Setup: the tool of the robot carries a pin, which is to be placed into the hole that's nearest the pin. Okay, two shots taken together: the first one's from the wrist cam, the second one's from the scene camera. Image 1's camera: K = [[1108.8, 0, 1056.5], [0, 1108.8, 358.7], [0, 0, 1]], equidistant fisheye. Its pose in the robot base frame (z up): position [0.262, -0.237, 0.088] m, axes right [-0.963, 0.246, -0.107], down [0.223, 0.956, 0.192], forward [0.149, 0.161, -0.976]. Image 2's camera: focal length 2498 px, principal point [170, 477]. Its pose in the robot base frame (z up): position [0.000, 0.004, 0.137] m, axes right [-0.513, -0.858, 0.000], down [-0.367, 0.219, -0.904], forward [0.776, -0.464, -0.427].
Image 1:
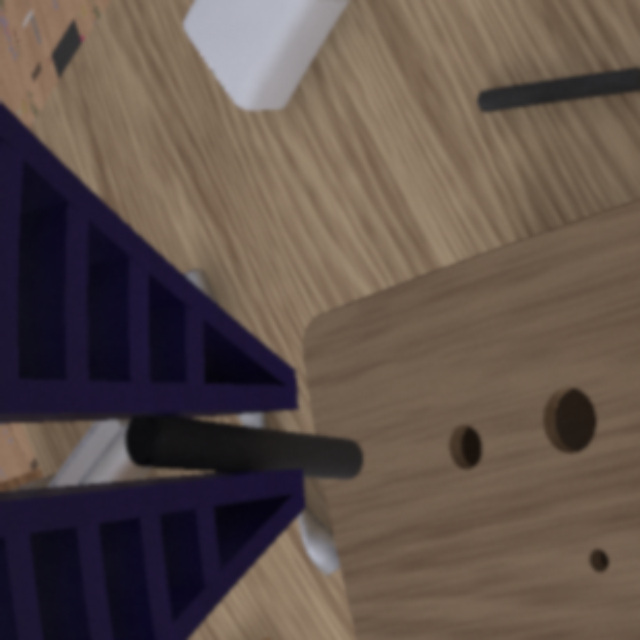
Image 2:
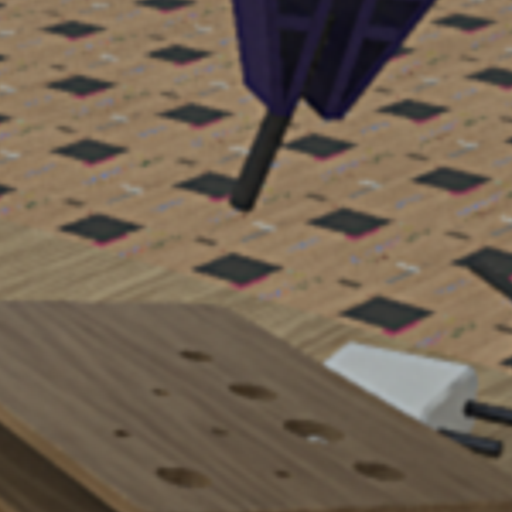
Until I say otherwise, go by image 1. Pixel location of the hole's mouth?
[465, 447]
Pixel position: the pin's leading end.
[348, 459]
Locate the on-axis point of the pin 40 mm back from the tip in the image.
[140, 439]
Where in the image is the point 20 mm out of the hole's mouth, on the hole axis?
[374, 455]
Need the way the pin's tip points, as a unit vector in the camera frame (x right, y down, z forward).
[-0.09, 0.12, 0.99]
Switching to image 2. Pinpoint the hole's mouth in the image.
[196, 356]
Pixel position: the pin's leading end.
[239, 207]
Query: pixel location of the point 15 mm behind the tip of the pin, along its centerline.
[270, 135]
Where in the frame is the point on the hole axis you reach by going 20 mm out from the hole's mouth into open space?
[216, 254]
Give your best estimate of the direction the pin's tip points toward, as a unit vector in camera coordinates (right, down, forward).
[-0.35, 0.80, 0.48]
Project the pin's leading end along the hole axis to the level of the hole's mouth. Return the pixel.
[208, 366]
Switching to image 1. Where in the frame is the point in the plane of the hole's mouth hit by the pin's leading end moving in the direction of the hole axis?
[495, 445]
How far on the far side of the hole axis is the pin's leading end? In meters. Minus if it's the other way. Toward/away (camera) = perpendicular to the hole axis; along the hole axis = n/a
-0.006
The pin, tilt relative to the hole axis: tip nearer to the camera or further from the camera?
further
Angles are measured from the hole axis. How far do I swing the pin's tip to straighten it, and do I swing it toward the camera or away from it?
15°, toward the camera
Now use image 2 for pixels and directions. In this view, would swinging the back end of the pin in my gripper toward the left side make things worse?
No
